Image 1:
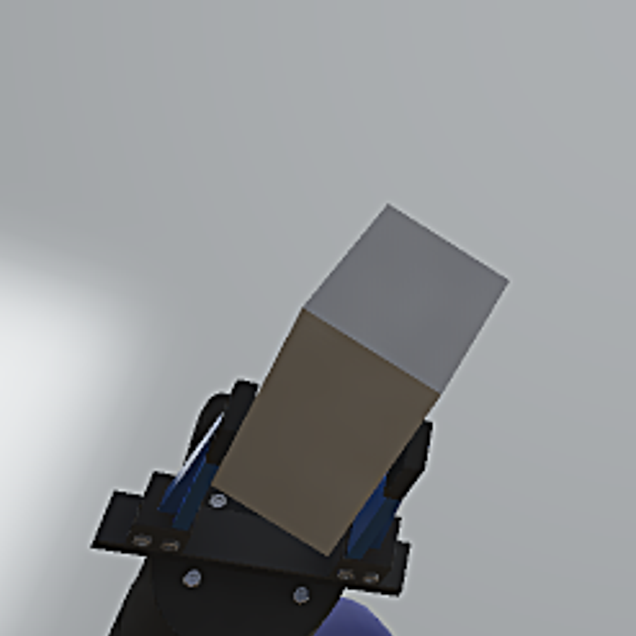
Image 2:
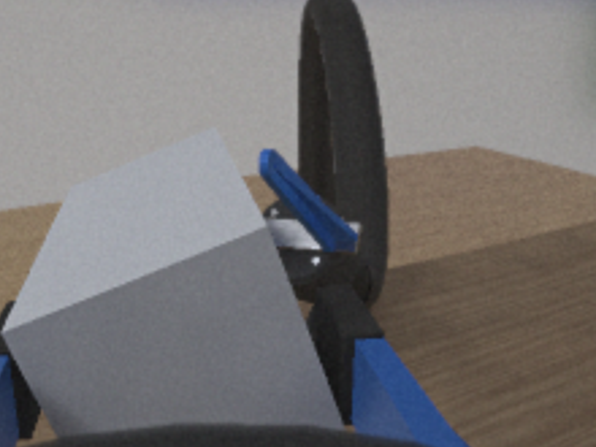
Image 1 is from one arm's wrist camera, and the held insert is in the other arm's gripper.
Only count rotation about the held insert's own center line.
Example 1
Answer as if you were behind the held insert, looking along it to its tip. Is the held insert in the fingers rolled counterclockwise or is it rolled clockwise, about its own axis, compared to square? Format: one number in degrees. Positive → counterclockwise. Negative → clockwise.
20
